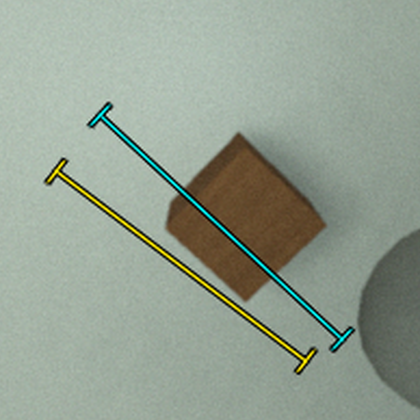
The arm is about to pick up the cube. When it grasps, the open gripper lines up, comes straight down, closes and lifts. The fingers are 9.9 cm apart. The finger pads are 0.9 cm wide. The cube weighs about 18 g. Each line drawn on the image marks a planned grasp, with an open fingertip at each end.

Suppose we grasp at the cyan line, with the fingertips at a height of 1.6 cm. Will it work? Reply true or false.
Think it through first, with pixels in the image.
Open fingertips: (100, 115) and (342, 339)
Way in: clear.
The fingers overlap it by 1.5 cm from their tips.
Width at the pads: 3.0 cm
Once gripped, the pads press on it head-on.
Weight: about 18 g
Center of mass: (242, 213), 0.7 cm horizontally from the middle of where it's gripped
The pads can hold that.
Answer: true
